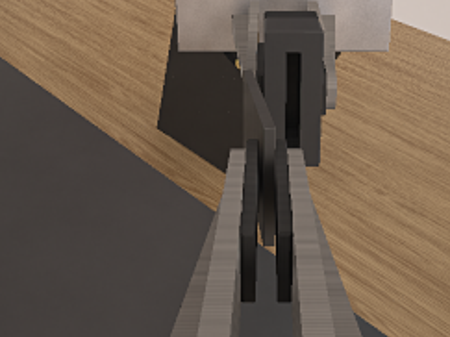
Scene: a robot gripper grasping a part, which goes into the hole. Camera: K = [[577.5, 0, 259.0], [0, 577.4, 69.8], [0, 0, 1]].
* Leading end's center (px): (247, 118)
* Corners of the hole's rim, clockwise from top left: (286, 53), (301, 53), (299, 148), (285, 148)
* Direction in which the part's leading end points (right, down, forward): [-0.14, -0.31, 0.94]
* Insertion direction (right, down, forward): [0.01, -0.32, 0.95]

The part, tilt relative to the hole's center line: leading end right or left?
Left

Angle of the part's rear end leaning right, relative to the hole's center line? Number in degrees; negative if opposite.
8.7
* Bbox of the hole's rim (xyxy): [285, 53, 301, 148]
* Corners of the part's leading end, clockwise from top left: (242, 69), (252, 69), (252, 165), (243, 165)
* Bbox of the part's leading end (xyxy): [242, 69, 252, 165]
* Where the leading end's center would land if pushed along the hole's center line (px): (249, 100)

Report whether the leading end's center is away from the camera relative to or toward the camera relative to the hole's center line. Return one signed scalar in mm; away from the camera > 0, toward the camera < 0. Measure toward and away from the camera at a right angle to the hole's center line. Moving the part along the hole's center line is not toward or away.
-0.6

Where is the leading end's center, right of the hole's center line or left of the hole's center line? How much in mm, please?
Left, 10.8 mm
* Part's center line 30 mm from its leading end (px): (267, 184)

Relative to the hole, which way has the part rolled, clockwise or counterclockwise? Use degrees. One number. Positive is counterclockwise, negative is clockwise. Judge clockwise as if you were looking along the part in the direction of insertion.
0.0

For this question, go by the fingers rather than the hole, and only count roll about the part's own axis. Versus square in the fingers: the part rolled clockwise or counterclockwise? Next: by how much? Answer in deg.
0.0 deg
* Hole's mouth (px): (292, 102)
